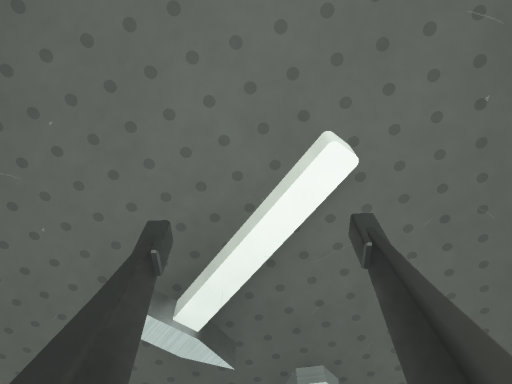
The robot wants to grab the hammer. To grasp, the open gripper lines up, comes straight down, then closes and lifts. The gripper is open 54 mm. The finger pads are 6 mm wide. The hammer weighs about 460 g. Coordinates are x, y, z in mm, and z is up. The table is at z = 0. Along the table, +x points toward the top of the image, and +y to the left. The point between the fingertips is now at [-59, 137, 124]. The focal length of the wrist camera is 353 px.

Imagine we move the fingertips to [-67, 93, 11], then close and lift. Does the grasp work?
No
